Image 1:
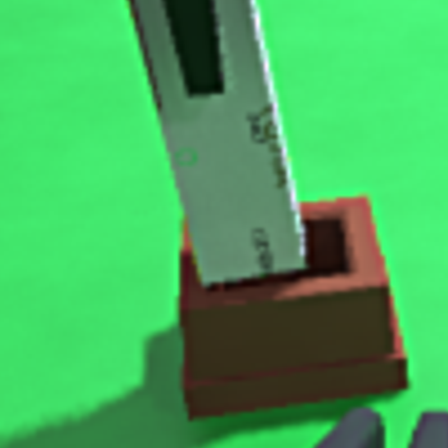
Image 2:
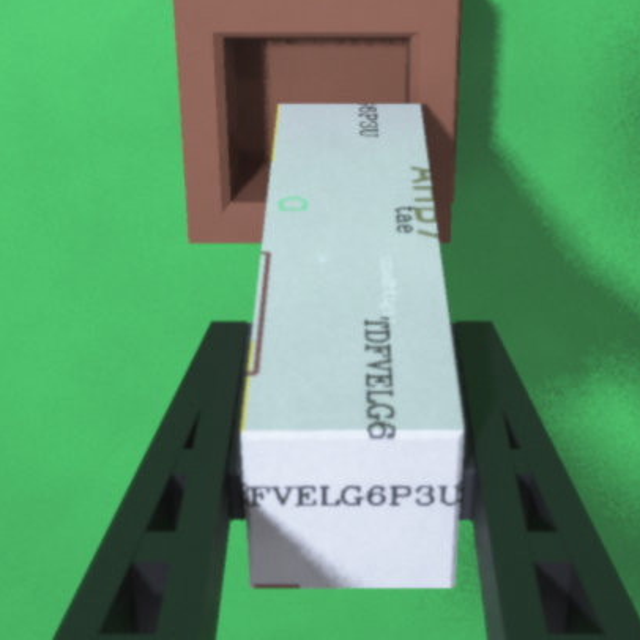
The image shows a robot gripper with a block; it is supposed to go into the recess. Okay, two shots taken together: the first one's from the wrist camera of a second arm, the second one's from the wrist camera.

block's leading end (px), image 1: (253, 253)
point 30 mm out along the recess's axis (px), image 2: (311, 229)

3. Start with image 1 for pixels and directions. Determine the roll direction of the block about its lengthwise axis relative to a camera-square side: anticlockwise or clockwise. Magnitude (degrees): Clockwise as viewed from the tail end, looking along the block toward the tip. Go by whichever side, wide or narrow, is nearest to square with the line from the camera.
5° clockwise
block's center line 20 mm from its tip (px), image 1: (232, 164)

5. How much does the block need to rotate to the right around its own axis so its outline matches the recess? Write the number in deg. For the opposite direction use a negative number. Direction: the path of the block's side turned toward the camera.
0

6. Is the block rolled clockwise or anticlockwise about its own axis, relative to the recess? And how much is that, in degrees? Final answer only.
0°

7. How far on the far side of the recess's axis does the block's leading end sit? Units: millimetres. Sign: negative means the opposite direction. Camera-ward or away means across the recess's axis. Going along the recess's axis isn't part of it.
-4.4

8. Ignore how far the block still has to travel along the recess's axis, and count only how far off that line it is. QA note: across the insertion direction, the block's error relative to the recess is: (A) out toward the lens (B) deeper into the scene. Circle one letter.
A
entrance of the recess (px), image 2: (317, 126)
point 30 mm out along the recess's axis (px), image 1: (258, 113)
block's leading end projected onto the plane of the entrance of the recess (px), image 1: (254, 261)
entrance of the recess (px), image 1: (279, 247)
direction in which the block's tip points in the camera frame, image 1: [0.08, 0.82, 0.57]
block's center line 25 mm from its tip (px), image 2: (350, 261)
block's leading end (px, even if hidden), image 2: (349, 163)
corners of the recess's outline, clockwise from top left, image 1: (213, 225), (340, 210), (351, 271), (212, 288)
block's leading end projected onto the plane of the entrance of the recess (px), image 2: (349, 157)

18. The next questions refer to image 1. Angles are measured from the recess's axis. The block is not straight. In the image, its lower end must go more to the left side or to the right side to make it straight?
left

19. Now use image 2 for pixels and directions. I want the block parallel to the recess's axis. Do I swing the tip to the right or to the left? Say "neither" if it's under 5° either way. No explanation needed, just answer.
neither

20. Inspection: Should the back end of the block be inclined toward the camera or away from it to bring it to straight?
The back end should be inclined 3° toward the camera.

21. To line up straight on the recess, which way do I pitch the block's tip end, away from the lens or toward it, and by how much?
Away from the lens, 3°

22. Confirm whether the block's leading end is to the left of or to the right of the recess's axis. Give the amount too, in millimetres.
4.9 mm right

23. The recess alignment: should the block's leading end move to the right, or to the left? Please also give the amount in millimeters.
4.9 mm left
